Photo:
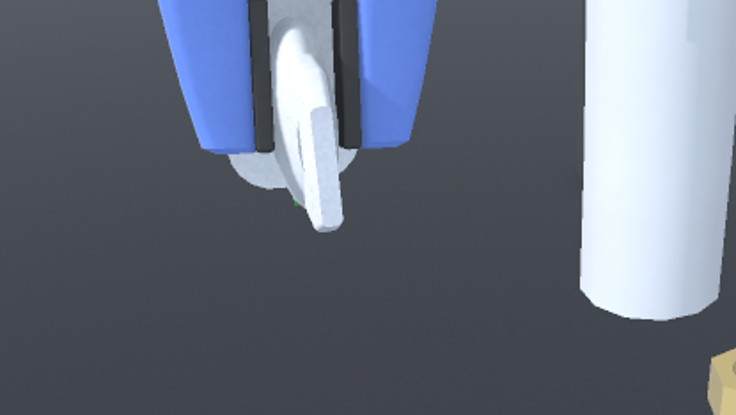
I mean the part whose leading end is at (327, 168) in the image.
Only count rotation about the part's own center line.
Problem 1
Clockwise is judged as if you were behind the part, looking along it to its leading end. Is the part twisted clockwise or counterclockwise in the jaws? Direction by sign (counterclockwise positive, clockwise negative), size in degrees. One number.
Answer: -7
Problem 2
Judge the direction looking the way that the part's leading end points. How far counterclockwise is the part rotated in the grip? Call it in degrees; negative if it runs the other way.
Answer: -7
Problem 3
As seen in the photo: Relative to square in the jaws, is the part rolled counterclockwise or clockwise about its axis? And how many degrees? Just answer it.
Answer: Counterclockwise, 7°
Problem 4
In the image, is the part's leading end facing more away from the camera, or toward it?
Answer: Toward
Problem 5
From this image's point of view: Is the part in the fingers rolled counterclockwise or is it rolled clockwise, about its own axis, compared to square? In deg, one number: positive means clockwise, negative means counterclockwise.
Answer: -7
